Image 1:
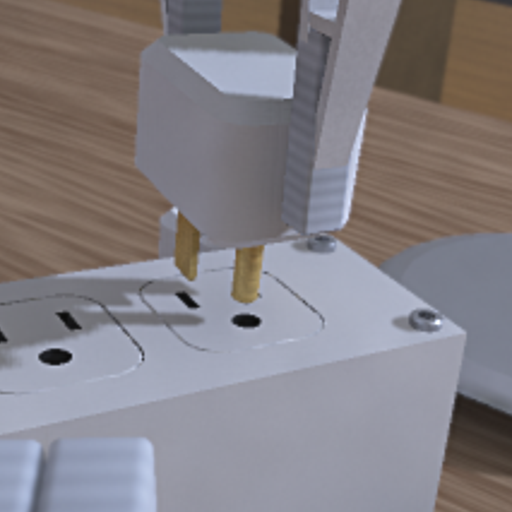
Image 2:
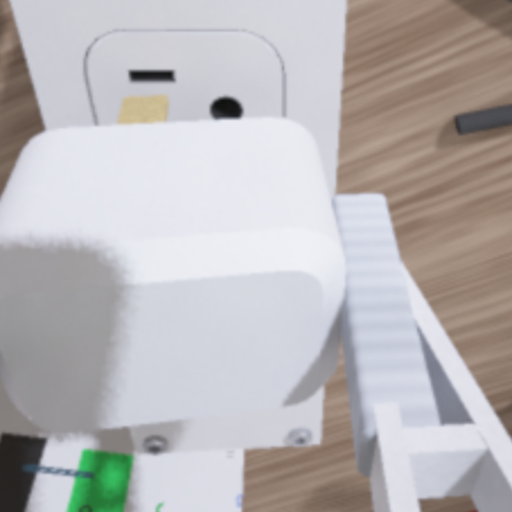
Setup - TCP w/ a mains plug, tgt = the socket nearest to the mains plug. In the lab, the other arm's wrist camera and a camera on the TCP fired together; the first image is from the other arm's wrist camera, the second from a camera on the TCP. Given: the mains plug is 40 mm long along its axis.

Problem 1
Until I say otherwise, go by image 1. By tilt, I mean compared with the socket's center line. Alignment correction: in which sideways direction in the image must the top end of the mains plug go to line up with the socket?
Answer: Left
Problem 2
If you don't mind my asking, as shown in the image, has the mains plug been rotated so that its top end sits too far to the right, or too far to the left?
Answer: Its top end sits 2.1° too far to the right.
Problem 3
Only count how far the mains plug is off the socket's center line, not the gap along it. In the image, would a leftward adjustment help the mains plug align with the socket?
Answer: No
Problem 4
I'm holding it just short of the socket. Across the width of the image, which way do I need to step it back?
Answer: To the right.
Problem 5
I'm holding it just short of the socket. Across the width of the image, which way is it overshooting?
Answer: To the left.
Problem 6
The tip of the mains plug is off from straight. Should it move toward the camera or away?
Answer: toward
